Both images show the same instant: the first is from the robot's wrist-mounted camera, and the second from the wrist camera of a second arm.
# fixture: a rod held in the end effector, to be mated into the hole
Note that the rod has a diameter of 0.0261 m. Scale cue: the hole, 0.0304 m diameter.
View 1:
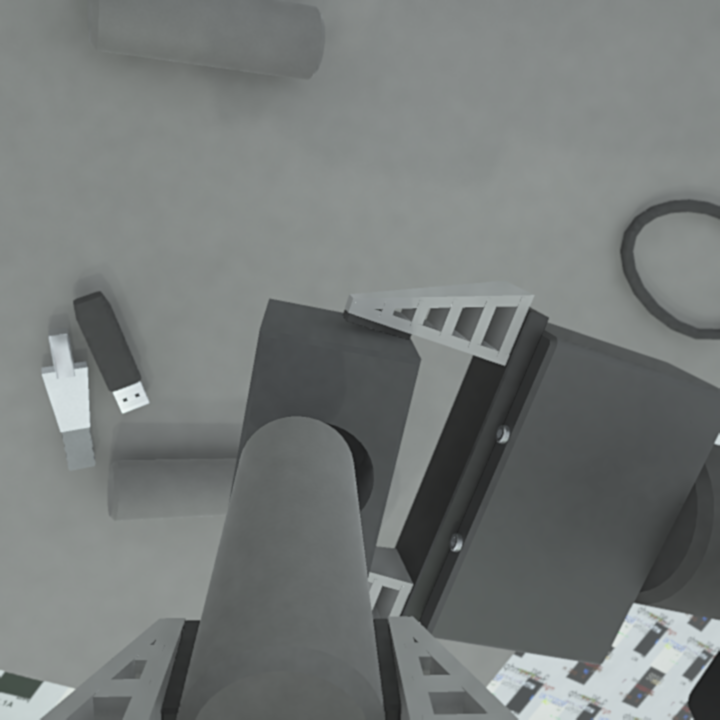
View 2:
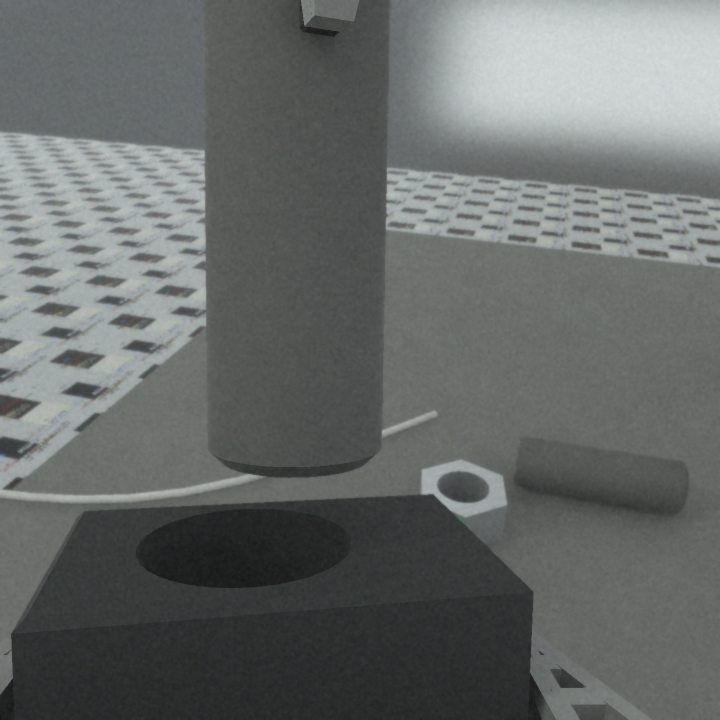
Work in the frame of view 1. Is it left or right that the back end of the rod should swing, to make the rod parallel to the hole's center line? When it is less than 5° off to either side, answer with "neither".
neither
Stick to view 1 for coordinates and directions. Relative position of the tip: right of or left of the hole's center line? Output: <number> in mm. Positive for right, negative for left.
-4.1
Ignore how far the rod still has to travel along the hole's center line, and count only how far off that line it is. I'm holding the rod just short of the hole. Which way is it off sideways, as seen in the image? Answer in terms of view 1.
Left.
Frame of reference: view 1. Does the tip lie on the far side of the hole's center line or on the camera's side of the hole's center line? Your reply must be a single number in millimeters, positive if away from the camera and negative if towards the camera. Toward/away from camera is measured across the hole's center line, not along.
-8.4
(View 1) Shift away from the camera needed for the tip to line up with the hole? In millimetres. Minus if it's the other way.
8.4
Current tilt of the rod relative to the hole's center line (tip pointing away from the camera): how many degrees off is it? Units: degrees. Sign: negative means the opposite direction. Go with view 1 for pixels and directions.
0
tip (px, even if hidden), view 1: (296, 466)
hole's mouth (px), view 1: (313, 478)
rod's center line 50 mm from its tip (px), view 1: (289, 596)
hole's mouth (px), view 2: (246, 542)
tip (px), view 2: (295, 457)
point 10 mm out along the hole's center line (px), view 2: (246, 474)
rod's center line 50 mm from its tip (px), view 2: (297, 116)
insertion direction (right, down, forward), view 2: [-0.02, 0.99, 0.11]
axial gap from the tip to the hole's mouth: 10.8 mm
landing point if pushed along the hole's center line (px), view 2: (295, 526)
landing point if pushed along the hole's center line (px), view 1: (297, 447)
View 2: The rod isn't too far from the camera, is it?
Yes, it is.
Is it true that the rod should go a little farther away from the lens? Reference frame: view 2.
No
